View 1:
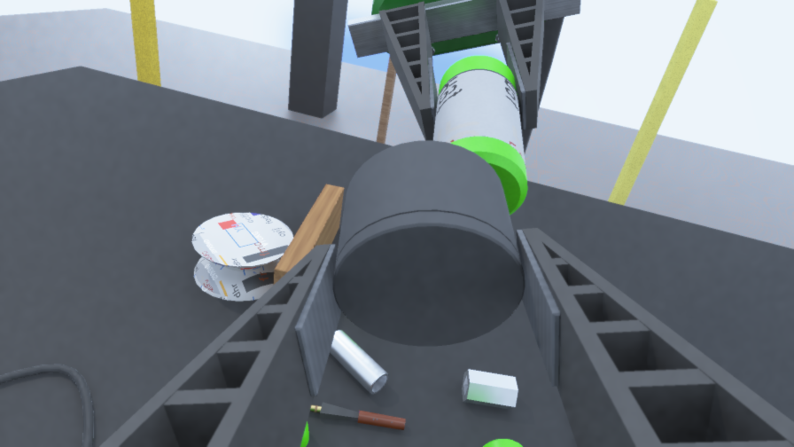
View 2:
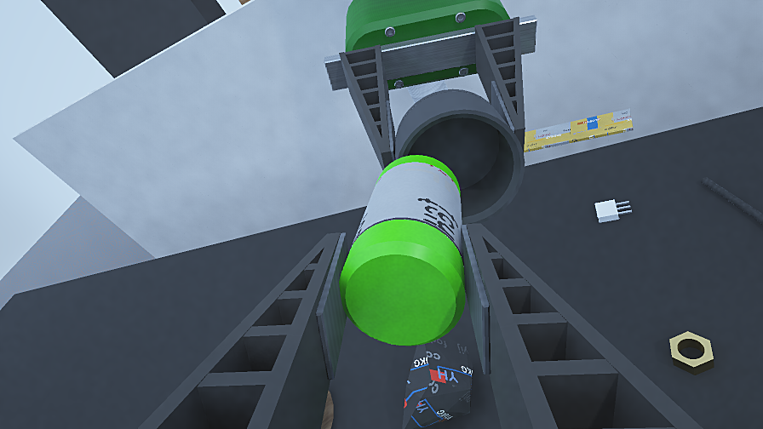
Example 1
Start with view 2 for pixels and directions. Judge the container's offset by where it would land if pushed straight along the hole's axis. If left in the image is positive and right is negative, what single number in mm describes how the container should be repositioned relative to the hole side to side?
-14.9 mm
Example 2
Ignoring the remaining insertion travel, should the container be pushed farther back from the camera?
No.
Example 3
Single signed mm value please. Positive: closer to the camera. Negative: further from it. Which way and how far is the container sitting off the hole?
-1.1
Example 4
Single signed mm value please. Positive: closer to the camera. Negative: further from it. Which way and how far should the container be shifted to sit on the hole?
1.1
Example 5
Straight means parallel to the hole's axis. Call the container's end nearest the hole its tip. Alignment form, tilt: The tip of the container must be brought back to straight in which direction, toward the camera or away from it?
The tip must be brought back 3.2° toward the camera.
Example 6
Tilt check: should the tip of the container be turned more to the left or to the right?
left
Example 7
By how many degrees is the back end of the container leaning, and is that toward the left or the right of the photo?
6.1°, toward the left.
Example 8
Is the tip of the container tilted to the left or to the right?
The tip is tilted to the right.
